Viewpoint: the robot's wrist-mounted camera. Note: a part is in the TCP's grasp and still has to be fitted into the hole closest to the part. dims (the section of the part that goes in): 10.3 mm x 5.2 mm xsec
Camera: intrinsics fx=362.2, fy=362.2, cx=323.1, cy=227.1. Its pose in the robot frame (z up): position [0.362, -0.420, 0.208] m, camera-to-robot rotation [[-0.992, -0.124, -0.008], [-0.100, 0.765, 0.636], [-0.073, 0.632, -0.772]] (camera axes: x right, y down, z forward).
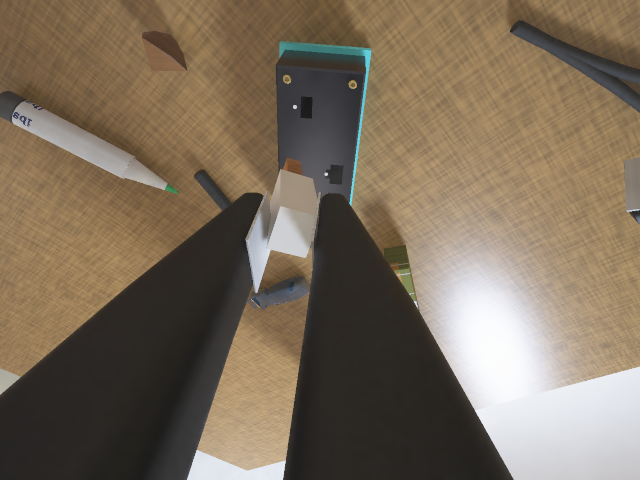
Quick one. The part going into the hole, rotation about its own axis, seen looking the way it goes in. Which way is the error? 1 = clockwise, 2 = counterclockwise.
1
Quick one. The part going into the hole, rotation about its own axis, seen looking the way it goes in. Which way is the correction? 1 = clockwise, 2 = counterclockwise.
2
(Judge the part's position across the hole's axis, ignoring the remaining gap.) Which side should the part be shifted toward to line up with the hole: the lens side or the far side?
the lens side
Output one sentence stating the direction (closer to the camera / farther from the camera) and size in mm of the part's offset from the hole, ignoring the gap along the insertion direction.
The part is 2.4 mm farther from the camera.
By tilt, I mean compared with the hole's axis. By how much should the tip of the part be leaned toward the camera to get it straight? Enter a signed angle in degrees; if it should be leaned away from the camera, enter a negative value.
14°
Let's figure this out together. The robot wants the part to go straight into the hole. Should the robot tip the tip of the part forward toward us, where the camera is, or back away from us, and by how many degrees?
Forward toward us, 14 degrees.
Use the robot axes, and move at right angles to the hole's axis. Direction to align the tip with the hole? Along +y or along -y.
-y
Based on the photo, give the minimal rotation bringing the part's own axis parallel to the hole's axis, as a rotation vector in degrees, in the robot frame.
[-12, 9, 0]
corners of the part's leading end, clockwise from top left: (287, 157), (299, 161), (291, 185), (279, 181)
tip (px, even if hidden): (289, 171)
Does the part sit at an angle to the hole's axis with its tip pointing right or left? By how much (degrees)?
6 degrees left
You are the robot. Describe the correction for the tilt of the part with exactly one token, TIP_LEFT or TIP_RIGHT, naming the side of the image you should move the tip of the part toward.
TIP_RIGHT
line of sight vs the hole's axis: 22 degrees
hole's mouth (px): (306, 107)
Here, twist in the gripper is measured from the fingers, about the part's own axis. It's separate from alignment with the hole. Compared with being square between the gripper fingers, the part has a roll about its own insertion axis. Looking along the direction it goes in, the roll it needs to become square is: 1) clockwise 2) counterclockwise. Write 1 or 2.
2
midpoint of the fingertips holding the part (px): (295, 216)
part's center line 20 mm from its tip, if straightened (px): (280, 202)
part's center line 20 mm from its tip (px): (290, 192)
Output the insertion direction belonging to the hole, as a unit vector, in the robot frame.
[0.00, 0.00, -1.00]
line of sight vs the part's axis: 19 degrees
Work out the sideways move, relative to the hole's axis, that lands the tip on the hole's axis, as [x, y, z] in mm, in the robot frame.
[0.1, -2.4, 0.0]
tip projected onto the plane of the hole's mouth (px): (306, 112)
